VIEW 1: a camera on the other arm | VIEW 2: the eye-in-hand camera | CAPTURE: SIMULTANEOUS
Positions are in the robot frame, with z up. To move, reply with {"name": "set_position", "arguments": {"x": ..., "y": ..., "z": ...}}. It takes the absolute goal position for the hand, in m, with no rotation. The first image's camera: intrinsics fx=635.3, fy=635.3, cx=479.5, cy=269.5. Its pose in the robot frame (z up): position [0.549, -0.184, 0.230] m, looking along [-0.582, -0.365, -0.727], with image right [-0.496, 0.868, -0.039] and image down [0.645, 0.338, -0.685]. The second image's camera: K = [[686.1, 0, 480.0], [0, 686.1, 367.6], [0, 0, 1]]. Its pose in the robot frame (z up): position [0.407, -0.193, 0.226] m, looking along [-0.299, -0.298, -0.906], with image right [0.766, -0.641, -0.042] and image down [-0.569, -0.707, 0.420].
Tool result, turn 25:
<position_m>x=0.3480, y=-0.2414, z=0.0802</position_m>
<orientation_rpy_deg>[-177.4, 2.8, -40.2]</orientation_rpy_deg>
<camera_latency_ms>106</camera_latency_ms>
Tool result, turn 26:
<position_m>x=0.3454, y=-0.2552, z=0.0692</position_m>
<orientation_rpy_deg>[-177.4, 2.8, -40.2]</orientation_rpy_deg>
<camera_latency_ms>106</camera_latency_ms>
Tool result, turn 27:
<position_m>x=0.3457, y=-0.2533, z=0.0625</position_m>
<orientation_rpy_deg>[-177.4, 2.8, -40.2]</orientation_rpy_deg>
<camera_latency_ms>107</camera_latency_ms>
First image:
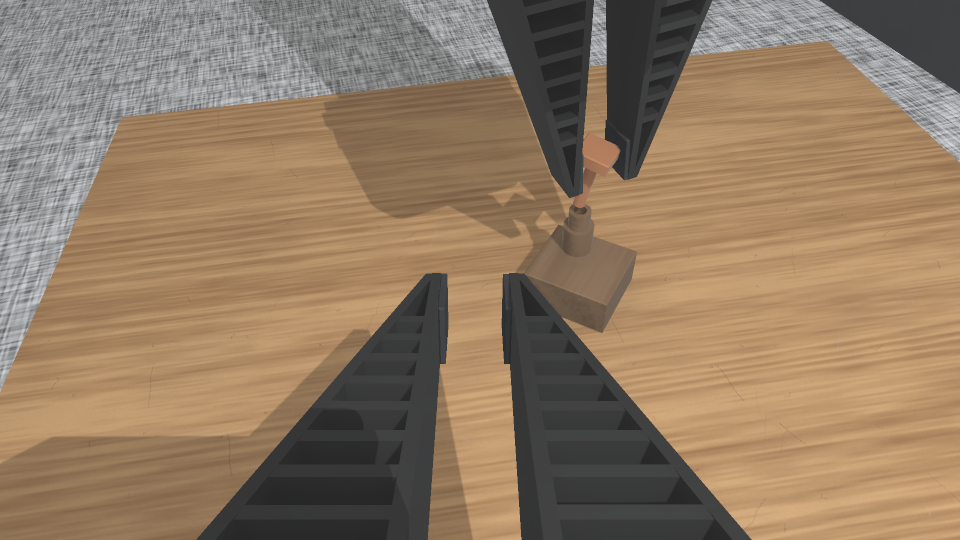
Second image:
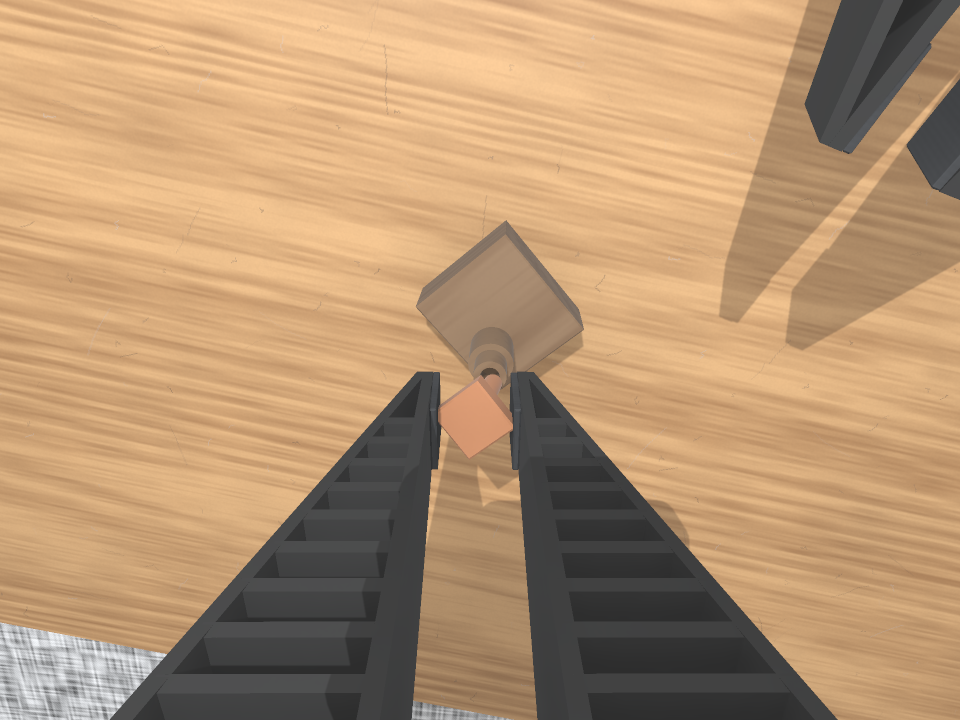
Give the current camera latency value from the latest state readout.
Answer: 107 ms

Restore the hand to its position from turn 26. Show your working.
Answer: Now at x=0.3457, y=-0.2533, z=0.0625
Move by x=-0.0003, y=-0.0019, z=0.0067
x: 0.3457 - 0.0003 = 0.3454
y: -0.2533 - 0.0019 = -0.2552
z: 0.0625 + 0.0067 = 0.0692
So: {"name": "set_position", "arguments": {"x": 0.3454, "y": -0.2552, "z": 0.0692}}

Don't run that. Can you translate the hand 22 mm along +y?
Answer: {"name": "set_position", "arguments": {"x": 0.3457, "y": -0.2313, "z": 0.0625}}

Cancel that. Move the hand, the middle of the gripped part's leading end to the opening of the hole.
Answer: {"name": "set_position", "arguments": {"x": 0.3449, "y": -0.2526, "z": 0.0585}}
